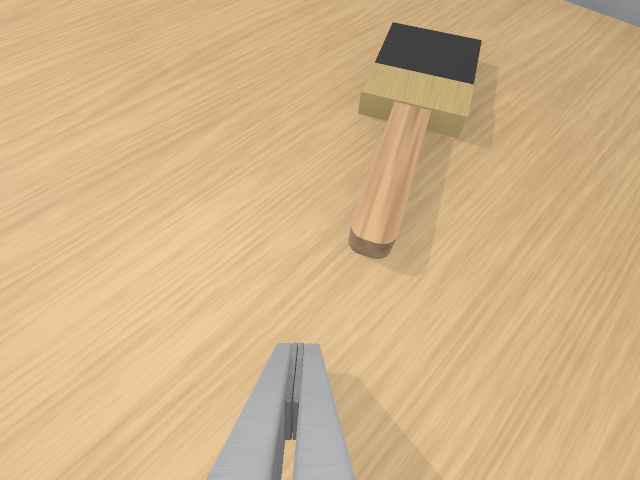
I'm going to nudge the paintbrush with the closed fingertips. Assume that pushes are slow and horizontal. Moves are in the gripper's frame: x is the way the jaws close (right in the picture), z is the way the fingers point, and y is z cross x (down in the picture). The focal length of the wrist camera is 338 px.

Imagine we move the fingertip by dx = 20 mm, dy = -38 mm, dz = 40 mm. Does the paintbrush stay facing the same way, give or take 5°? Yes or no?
Yes
